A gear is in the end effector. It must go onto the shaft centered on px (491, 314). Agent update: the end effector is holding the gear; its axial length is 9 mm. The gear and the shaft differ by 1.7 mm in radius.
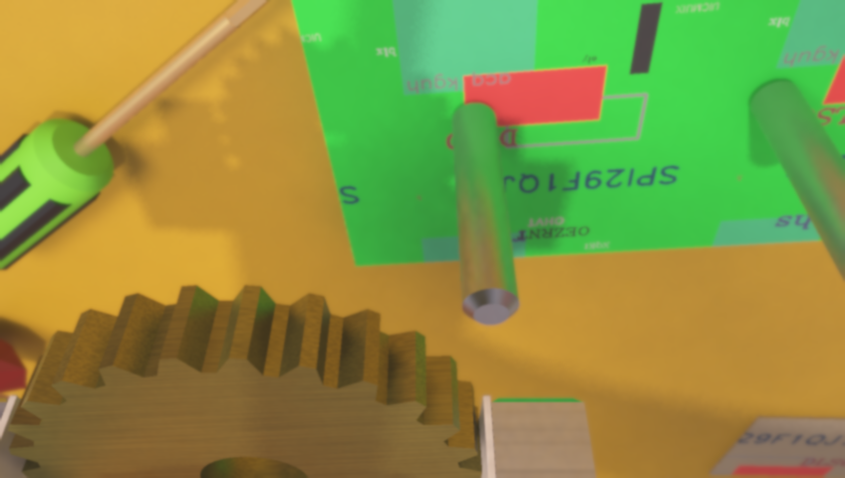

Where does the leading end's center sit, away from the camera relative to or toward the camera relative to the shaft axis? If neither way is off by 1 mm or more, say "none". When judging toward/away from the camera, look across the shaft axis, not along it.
toward

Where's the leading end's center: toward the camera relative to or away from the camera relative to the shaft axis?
toward

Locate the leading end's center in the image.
[266, 415]

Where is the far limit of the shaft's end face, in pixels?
[489, 325]

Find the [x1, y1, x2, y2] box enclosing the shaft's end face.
[473, 304, 509, 325]

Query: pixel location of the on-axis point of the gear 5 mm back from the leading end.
[260, 450]

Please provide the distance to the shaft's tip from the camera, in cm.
12.5 cm

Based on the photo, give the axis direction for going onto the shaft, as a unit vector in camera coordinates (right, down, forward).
[0.00, -0.74, 0.67]

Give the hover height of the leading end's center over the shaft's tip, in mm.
28 mm

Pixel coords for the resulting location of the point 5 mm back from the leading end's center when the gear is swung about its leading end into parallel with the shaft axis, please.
[260, 450]

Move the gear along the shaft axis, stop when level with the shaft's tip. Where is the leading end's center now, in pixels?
[291, 260]
